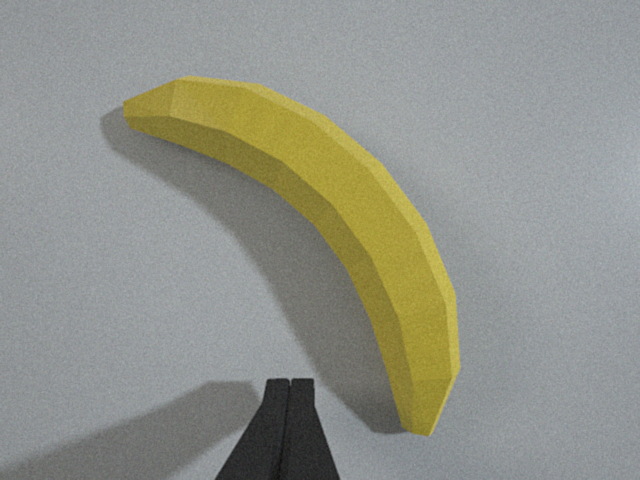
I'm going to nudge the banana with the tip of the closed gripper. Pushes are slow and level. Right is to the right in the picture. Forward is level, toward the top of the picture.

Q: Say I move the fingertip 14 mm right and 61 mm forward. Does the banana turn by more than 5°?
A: Yes
